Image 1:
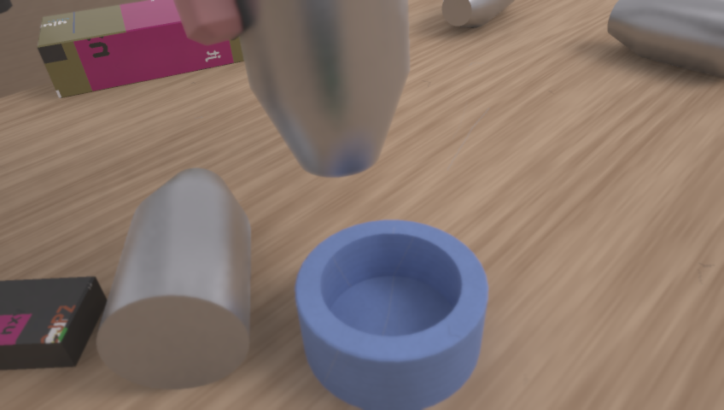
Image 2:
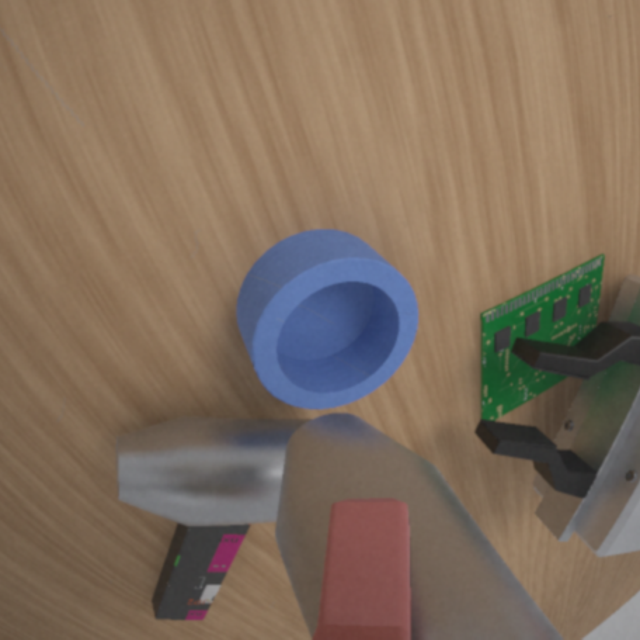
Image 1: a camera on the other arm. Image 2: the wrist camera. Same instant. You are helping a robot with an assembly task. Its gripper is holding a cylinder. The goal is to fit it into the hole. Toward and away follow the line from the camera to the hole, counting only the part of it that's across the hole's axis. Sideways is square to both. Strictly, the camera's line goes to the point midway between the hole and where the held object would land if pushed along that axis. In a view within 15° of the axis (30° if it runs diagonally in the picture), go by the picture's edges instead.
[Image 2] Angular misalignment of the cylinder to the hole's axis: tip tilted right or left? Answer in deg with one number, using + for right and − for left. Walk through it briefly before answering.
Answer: Tip at (328, 444)
30 mm back along its center line: (391, 571)
If it were straight, that would be at (401, 567)
The difference has a component of 10.1 px left
At about 6.38 px/mm, that's 10.1 / 6.38 = 1.6 mm
Its rear end leans asin(1.6 / 30) = 3° that way, so its tip points right
Final answer: 3
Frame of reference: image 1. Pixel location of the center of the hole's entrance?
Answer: (390, 279)
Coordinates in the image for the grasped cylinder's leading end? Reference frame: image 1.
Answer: (339, 155)
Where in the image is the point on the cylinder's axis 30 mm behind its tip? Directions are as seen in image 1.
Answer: (321, 6)
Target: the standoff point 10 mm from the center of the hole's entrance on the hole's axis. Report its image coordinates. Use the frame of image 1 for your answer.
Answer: (389, 246)
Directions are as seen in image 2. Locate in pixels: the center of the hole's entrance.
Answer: (340, 340)
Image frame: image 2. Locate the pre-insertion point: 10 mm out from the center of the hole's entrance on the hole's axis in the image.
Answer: (357, 364)
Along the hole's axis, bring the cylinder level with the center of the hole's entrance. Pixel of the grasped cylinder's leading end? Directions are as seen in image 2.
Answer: (287, 367)
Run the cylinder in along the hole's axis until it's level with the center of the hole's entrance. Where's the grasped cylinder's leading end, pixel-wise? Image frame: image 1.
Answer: (347, 250)
